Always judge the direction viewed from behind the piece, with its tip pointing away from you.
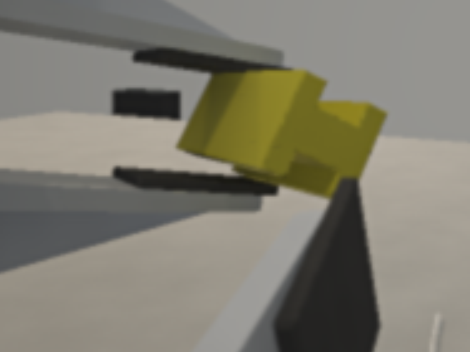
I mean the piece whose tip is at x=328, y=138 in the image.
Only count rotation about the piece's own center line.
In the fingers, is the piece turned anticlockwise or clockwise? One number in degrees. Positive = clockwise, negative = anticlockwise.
-17
